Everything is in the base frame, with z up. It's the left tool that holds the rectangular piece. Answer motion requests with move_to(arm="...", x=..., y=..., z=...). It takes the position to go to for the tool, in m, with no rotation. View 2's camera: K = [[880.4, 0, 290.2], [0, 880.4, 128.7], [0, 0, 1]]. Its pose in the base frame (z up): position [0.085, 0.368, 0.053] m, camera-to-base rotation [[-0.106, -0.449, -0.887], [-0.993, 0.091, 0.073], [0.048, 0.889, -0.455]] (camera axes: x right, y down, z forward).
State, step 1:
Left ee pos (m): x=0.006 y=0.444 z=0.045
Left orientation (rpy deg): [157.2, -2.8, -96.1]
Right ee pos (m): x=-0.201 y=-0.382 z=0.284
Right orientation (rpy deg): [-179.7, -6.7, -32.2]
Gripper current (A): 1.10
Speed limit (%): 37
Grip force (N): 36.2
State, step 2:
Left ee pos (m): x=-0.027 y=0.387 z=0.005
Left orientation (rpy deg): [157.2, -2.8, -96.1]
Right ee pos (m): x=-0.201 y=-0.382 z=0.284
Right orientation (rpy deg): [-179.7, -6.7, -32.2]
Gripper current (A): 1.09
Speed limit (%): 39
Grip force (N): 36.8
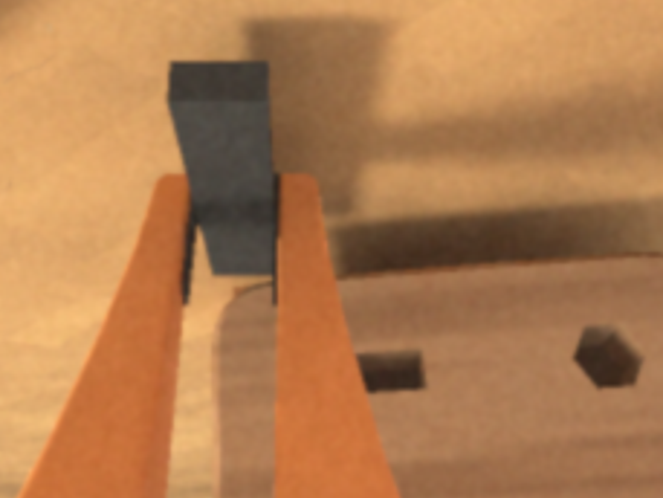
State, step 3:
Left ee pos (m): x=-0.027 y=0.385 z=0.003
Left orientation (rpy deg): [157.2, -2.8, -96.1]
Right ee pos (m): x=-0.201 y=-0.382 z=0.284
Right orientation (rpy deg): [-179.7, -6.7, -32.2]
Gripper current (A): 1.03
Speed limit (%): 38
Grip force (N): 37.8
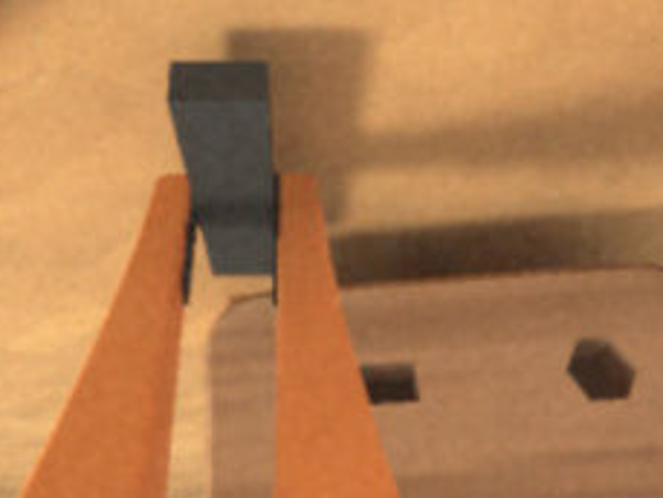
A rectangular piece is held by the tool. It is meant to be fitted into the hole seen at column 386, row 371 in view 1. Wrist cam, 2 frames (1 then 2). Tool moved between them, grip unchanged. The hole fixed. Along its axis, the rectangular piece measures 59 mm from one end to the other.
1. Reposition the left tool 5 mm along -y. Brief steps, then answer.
Now at x=-0.027 y=0.385 z=0.003
Move by x=0.000 y=-0.005 z=0.000
x: -0.027 + 0.000 = -0.027
y: 0.385 - 0.005 = 0.380
z: 0.003 + 0.000 = 0.003
=> move_to(arm="left", x=-0.027, y=0.380, z=0.003)
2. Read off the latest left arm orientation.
[157.2, -2.8, -96.1]
